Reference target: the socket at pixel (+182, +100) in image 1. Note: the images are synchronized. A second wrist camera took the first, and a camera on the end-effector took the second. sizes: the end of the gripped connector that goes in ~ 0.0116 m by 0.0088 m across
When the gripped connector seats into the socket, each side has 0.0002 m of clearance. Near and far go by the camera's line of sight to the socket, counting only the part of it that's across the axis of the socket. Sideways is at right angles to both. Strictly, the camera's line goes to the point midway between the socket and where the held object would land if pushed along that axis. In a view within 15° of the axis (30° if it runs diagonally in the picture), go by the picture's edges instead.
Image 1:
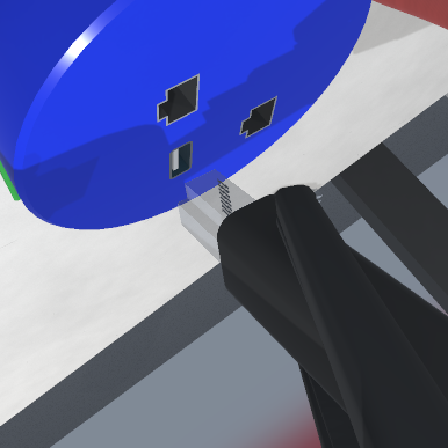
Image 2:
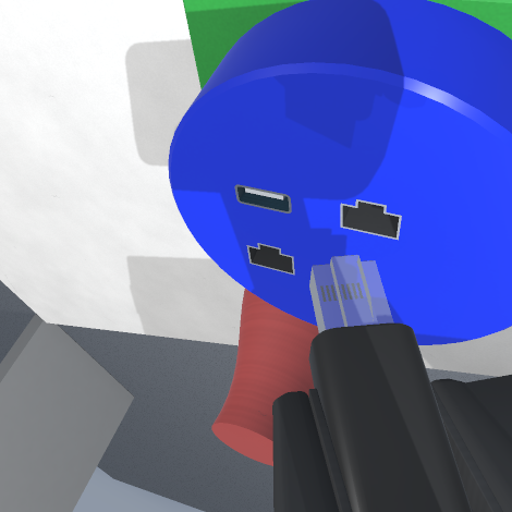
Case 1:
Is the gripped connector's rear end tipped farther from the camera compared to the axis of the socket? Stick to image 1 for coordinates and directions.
no
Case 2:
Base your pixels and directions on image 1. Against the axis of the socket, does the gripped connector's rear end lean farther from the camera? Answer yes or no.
no
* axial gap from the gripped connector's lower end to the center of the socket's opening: 21.4 mm
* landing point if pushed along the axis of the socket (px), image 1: (145, 120)
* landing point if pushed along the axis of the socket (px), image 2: (370, 193)
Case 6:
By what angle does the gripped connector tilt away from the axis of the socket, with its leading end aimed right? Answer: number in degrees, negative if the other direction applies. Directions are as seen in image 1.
-10
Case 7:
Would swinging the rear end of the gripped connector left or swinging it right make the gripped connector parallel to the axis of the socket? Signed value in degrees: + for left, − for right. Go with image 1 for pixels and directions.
10
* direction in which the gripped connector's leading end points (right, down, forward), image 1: [-0.44, -0.33, 0.84]
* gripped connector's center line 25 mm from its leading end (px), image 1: (292, 277)
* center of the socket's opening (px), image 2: (369, 221)
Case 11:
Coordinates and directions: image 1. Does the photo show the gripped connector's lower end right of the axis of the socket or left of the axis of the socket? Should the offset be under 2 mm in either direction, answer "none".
left
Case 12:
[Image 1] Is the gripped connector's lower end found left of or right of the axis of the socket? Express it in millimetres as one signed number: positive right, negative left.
-8.5
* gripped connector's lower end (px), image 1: (203, 201)
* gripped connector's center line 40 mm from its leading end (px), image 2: (397, 497)
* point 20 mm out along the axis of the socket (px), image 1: (238, 172)
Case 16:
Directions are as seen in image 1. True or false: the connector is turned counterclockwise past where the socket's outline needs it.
False
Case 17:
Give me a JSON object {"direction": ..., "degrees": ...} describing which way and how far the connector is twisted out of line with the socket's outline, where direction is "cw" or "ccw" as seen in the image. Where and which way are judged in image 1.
{"direction": "cw", "degrees": 6}
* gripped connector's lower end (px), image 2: (341, 272)
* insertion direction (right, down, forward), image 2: [0.41, -0.74, 0.53]
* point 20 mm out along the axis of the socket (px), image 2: (343, 293)
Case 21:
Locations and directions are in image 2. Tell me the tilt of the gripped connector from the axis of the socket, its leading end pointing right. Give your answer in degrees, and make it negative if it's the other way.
-28
